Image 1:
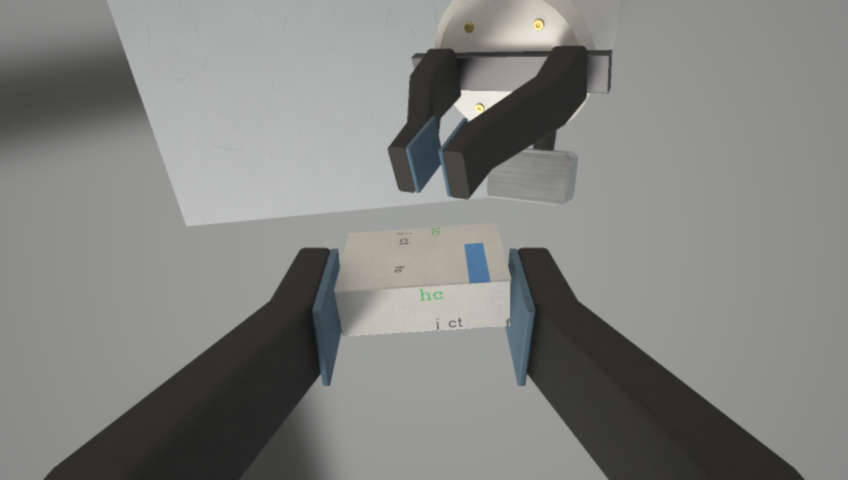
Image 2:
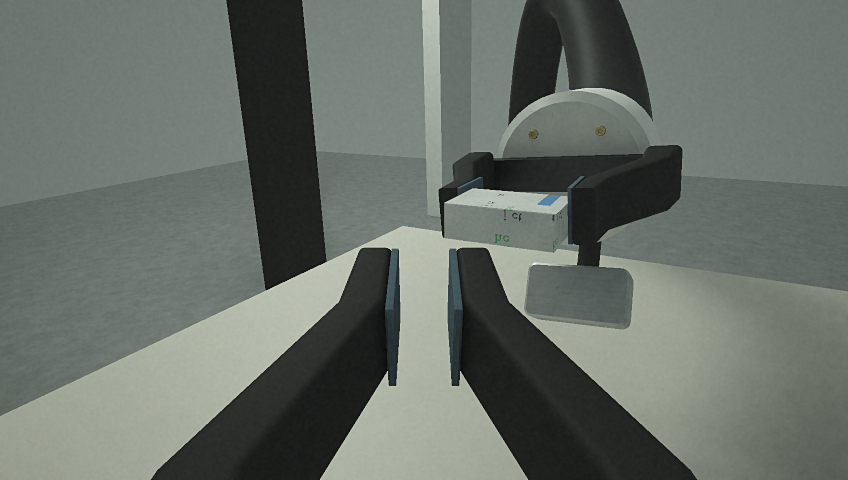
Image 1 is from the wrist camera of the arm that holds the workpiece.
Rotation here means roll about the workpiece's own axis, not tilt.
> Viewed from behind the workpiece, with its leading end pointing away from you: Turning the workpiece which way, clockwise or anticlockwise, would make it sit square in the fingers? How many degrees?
Clockwise, 5°
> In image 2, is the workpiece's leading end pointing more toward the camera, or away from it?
Toward
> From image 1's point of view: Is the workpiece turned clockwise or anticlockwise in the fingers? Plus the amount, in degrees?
Anticlockwise, 5°
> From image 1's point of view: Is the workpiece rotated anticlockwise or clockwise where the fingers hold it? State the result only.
Anticlockwise
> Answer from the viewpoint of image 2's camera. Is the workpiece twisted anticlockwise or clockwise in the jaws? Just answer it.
Clockwise
